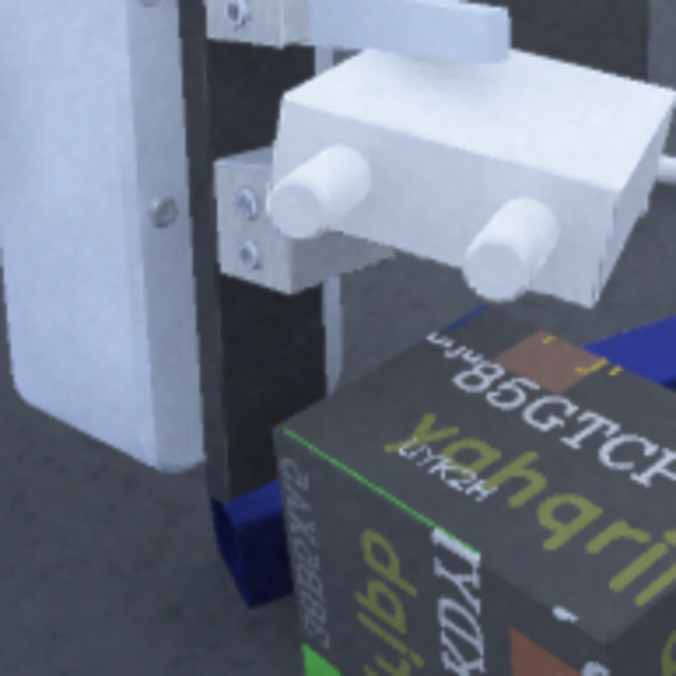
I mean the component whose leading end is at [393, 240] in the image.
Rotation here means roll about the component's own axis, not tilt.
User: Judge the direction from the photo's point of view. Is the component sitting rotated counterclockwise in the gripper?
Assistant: no
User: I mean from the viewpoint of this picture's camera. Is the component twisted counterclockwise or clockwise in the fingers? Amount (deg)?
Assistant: 13° clockwise
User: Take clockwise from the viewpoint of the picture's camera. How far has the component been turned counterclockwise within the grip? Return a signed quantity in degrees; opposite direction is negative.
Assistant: -13
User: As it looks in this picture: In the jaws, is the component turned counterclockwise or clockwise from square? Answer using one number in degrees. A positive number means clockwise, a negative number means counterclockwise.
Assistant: 13
